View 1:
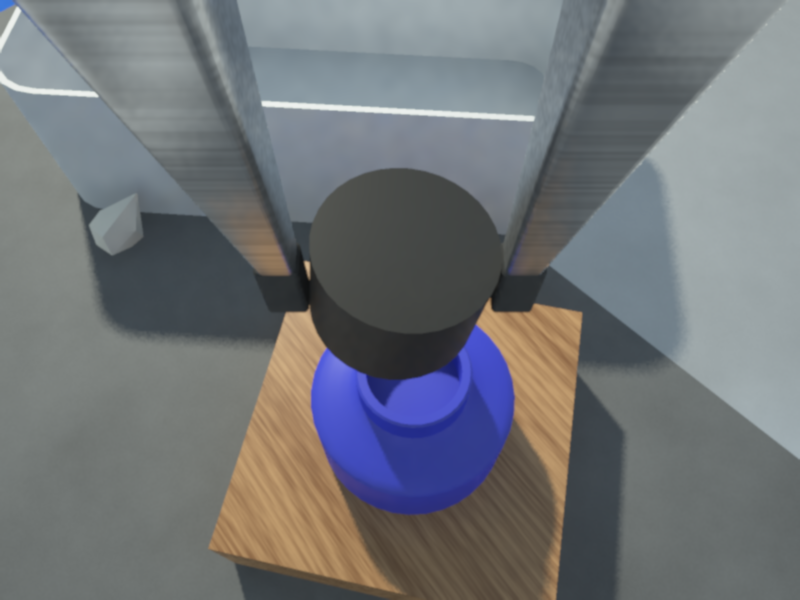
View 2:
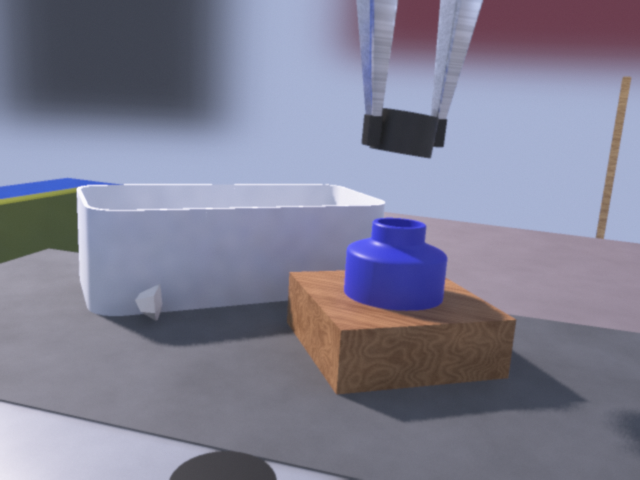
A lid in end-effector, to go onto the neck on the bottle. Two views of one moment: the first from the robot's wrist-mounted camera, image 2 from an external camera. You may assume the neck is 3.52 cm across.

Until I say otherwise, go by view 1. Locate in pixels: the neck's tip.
[413, 369]
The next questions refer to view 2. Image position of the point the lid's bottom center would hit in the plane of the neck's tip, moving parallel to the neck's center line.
[393, 223]
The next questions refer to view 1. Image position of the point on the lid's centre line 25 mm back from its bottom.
[406, 245]
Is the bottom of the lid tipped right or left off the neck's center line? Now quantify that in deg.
left, 7°
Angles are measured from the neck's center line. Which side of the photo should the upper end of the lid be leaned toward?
The left.
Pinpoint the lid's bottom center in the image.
[393, 302]
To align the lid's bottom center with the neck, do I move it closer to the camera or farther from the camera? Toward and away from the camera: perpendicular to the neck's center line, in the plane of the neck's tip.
farther
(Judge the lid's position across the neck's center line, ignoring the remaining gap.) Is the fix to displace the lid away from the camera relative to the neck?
Yes
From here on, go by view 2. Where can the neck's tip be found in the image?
[399, 222]
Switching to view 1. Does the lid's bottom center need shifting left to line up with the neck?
no
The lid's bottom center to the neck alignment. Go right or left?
right
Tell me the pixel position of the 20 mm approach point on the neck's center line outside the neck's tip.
[415, 341]
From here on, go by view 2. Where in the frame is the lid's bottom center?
[399, 153]
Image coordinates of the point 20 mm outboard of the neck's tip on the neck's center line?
[402, 192]
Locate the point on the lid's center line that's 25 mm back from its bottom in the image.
[407, 113]
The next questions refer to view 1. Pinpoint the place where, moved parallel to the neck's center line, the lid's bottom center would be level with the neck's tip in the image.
[394, 373]
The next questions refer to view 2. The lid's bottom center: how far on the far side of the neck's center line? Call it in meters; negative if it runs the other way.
-0.004
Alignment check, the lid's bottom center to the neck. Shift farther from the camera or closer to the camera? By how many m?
farther, 0.004 m
